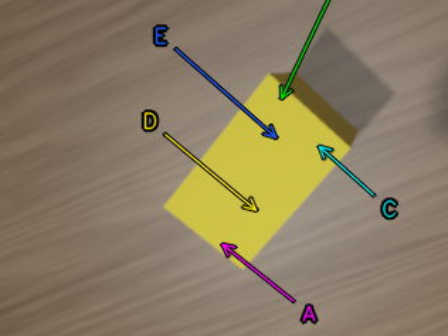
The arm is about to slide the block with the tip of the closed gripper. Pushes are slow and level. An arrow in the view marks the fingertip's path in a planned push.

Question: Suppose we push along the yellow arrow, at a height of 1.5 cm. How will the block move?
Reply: It slides, and turns counterclockwise by about 45° (seen from above).
